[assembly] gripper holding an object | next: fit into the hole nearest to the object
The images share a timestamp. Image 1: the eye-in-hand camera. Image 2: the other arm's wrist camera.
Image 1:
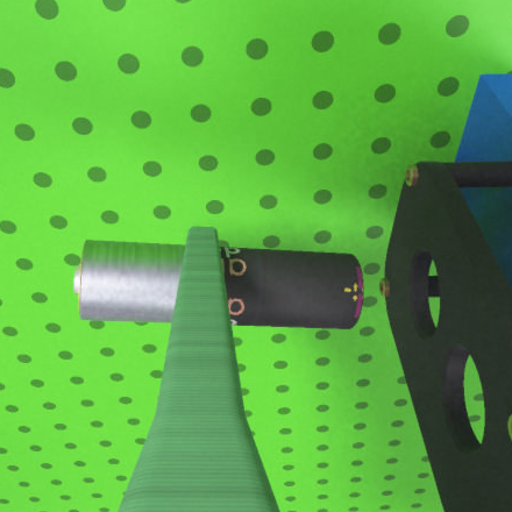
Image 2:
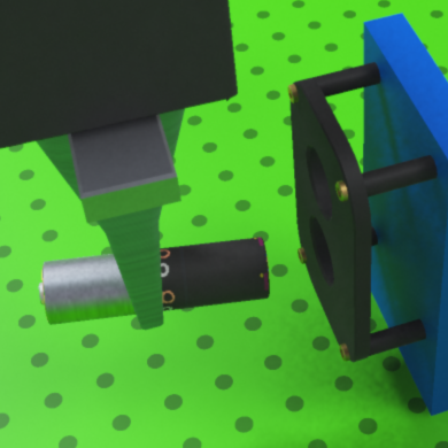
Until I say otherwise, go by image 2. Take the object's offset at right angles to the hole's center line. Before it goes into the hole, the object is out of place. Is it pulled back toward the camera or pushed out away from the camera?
Pushed out
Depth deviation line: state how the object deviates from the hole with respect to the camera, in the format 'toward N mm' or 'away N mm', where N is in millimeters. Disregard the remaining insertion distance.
away 1 mm
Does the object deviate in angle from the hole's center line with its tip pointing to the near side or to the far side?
Near side
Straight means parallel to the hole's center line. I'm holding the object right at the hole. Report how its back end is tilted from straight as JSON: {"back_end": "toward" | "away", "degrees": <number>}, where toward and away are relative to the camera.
{"back_end": "away", "degrees": 2.6}
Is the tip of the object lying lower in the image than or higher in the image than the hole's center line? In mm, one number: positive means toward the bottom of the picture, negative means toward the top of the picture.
0
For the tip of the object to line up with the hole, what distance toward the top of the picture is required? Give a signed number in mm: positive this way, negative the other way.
0
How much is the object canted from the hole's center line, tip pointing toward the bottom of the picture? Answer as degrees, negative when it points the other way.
9.0
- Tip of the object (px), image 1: [350, 291]
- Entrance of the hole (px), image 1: [422, 293]
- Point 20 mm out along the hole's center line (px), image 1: [317, 295]
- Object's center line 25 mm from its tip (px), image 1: [220, 285]
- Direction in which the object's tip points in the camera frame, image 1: [0.99, 0.05, 0.14]
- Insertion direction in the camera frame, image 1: [1.00, -0.02, -0.01]
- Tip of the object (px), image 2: [265, 267]
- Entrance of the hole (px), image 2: [321, 250]
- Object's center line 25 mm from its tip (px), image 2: [157, 280]
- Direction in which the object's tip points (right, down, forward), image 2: [0.98, -0.10, 0.15]
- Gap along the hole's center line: 14 mm
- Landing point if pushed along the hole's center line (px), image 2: [321, 251]
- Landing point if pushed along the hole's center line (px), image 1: [422, 290]
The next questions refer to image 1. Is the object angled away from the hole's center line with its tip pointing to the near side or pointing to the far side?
Far side
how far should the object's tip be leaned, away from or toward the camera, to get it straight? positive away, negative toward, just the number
-8.8°
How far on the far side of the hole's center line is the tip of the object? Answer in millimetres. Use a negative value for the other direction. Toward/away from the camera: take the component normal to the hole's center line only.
0
